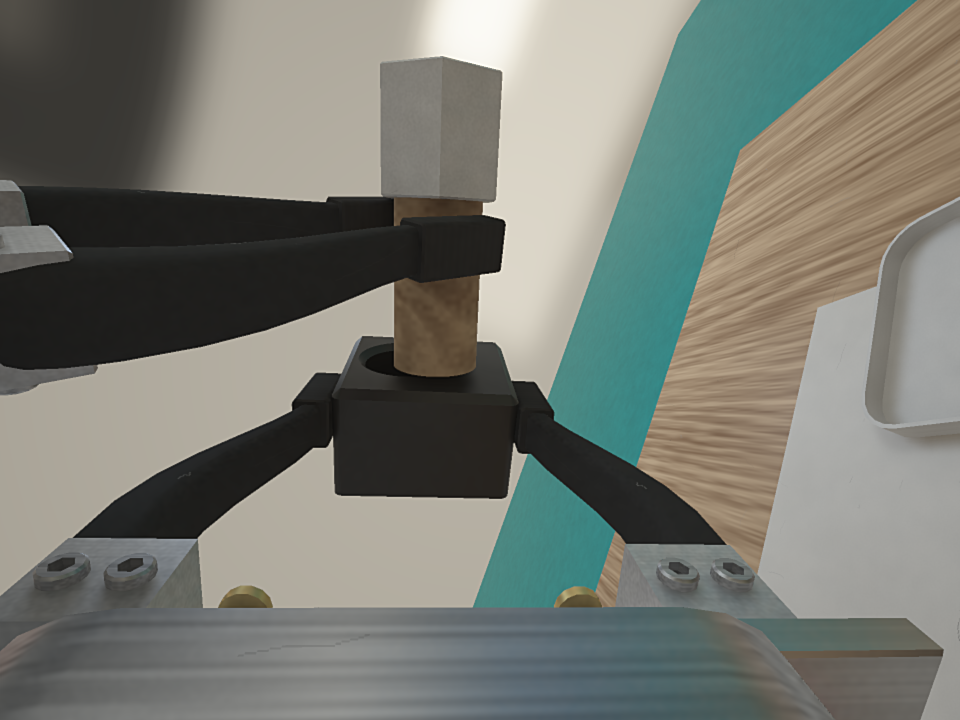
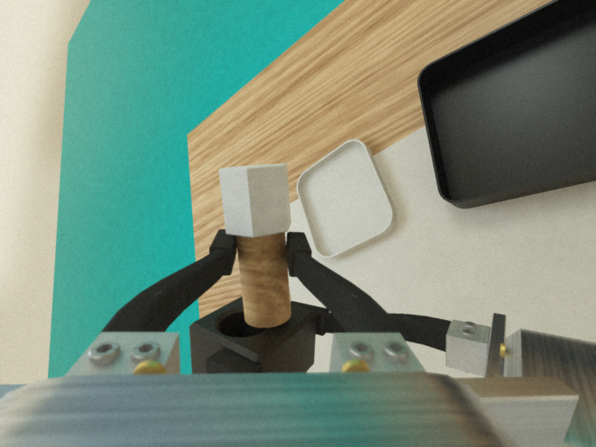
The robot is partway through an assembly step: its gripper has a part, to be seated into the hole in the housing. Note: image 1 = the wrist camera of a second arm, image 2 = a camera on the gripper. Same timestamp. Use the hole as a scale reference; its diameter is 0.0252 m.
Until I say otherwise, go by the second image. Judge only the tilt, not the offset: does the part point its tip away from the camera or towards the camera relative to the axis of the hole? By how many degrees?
Towards, 3 deg

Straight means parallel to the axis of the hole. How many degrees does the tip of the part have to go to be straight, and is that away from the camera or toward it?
3°, away from the camera

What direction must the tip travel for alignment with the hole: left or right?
Left

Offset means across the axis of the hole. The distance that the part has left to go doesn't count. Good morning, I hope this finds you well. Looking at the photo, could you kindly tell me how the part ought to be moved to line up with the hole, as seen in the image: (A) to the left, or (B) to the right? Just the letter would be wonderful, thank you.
A

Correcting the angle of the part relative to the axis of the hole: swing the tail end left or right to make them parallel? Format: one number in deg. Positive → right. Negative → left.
5

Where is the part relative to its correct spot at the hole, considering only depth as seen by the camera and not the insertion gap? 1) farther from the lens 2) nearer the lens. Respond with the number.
1
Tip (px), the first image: [435, 364]
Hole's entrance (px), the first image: [405, 358]
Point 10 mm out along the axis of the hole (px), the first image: [406, 328]
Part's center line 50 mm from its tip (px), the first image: [439, 188]
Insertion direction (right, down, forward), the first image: [-0.08, 0.93, 0.36]
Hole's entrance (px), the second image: [243, 320]
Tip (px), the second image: [268, 315]
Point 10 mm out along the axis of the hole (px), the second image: [243, 303]
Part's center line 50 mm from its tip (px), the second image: [259, 223]
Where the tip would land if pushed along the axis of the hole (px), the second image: [268, 319]
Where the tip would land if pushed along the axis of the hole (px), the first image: [434, 370]
